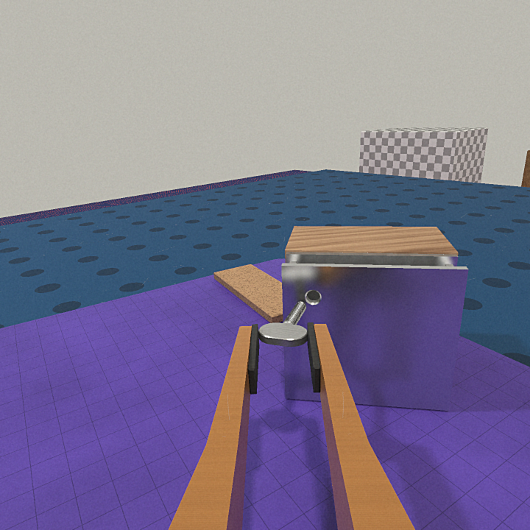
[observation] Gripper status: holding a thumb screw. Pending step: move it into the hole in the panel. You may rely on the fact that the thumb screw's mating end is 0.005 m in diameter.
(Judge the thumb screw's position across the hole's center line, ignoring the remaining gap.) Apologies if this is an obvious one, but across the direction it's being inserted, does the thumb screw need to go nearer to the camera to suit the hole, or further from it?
nearer
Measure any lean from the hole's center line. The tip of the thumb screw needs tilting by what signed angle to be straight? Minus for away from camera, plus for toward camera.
+3°
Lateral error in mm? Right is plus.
-4.6 mm
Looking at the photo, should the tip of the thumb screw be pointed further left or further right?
It should be pointed further left.
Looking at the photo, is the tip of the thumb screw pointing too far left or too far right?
It's pointing too far right.
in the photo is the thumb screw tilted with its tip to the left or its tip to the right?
right
